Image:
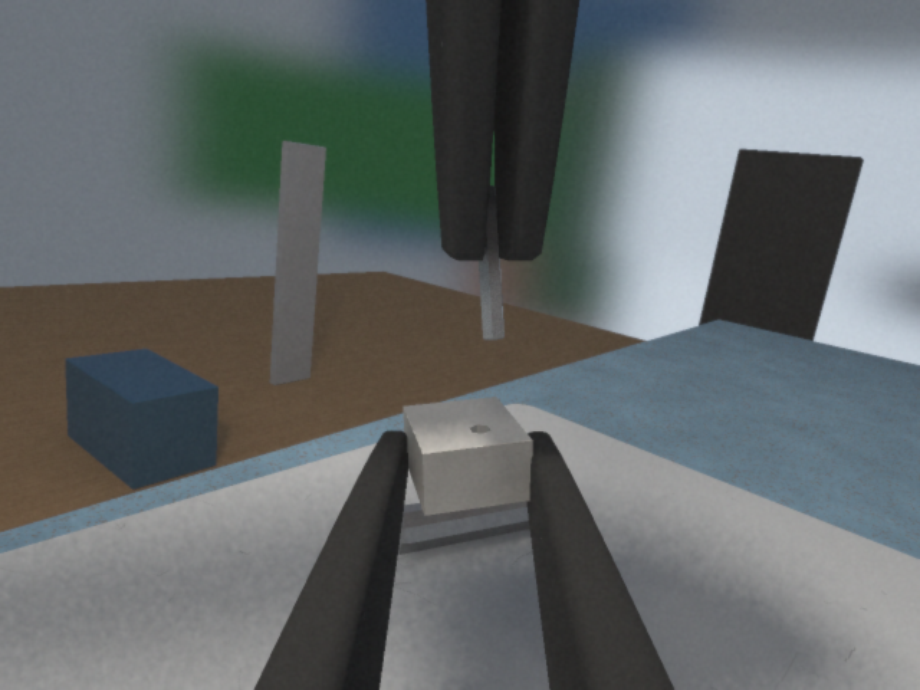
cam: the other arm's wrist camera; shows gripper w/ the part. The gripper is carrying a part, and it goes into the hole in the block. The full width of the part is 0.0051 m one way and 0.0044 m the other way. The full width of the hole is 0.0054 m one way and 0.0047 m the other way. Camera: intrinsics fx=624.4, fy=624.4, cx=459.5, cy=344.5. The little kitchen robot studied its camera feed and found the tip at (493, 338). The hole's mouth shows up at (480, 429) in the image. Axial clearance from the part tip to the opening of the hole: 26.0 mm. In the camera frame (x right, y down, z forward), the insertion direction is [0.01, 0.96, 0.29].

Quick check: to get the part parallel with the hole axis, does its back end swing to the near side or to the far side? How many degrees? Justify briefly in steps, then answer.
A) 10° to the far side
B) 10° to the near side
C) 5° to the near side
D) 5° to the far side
Tip at (493, 338)
20 mm back along its center line: (488, 245)
If it were straight, that would be at (494, 246)
The difference has a component of 2.3 px to the far side
At about 0.66 px/mm, that's 2.3 / 0.66 = 3.5 mm
Its back end leans asin(3.5 / 20) = 10° that way, so its tip points to the near side
So: B

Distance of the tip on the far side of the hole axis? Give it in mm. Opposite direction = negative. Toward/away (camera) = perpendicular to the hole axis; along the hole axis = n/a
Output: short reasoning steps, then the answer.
Tip at (493, 338), hole at (480, 429)
Gap along the axis ≈ 26.0 mm
Pushed straight in, it lands at (493, 448)
Its miss has a component of 19.0 px to the near side
Scale that way ≈ 1.83 px/mm
Offset = 19.0 / 1.83 = 10.4 mm
So: -10.4

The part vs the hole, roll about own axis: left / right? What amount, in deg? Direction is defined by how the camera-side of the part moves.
Can't tell exactly from this view: probably between 33° left and 4° left. A closer look or another angle would help.
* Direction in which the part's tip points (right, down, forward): [0.07, 0.99, 0.12]
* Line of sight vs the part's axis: 84°
